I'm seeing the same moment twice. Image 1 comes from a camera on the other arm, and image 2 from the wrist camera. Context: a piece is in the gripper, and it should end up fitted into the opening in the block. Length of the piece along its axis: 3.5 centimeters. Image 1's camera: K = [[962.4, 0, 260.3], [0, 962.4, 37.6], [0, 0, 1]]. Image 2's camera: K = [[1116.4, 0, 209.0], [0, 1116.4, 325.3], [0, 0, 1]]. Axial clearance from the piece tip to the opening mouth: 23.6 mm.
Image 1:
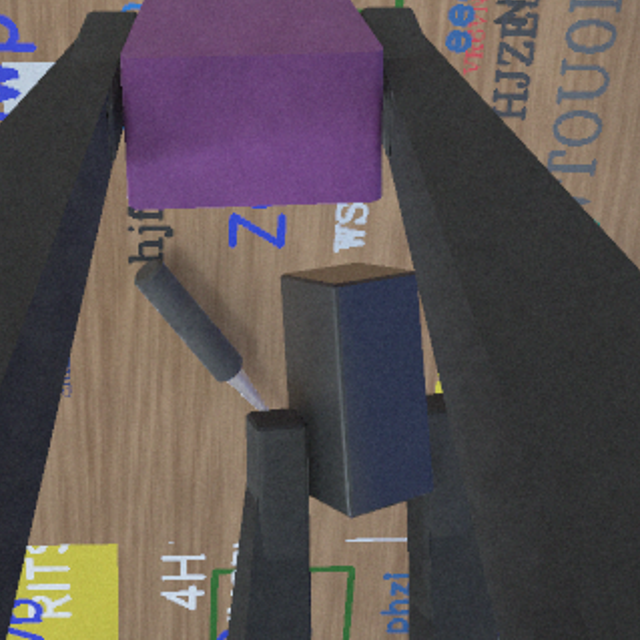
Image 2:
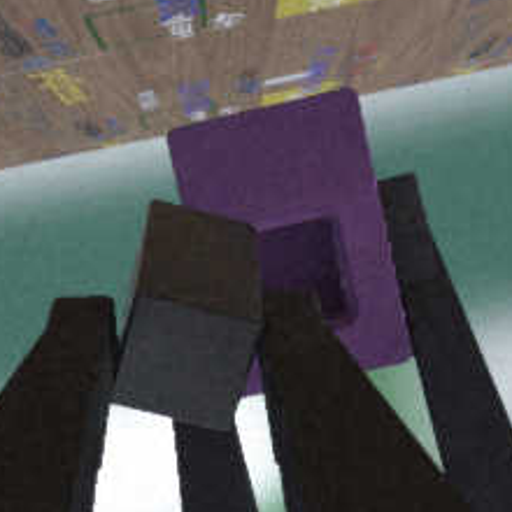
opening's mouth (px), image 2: (289, 278)
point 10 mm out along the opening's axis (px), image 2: (290, 283)

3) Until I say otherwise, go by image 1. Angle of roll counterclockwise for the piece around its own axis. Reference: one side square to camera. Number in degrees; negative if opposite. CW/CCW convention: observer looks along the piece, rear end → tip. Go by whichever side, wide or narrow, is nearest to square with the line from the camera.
-35
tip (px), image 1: (347, 272)
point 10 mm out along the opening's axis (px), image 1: (261, 218)
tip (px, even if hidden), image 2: (190, 259)
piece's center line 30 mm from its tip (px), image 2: (185, 348)
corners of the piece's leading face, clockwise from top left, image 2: (153, 200), (253, 226), (225, 316), (129, 291)
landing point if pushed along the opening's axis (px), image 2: (200, 250)

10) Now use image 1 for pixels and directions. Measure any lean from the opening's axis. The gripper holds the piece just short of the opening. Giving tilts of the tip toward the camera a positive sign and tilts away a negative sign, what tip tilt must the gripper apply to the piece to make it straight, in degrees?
+18°

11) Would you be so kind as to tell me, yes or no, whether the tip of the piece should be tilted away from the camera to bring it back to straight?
No

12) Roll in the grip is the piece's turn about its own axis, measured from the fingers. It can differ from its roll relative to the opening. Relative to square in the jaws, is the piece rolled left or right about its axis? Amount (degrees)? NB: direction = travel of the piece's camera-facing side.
right, 16°

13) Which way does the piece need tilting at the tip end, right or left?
Right

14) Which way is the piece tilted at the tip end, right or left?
Left

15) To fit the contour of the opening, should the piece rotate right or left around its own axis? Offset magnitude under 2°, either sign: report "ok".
left
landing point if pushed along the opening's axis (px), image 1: (347, 135)
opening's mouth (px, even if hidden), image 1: (260, 156)
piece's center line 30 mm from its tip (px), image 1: (360, 461)

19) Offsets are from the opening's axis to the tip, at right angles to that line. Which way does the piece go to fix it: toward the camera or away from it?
Toward the camera, 9 mm.
